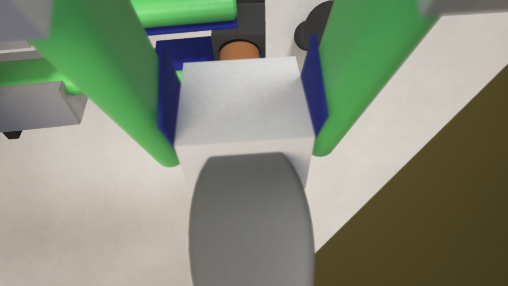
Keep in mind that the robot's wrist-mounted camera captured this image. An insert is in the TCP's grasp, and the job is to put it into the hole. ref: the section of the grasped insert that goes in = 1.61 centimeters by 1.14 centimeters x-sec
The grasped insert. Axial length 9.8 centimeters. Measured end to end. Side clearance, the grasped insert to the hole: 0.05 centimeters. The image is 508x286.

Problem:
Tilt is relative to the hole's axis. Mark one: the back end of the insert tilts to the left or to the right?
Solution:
right
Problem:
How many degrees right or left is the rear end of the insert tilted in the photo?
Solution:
5° right.
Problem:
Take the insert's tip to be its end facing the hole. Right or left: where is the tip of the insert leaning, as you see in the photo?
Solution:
left
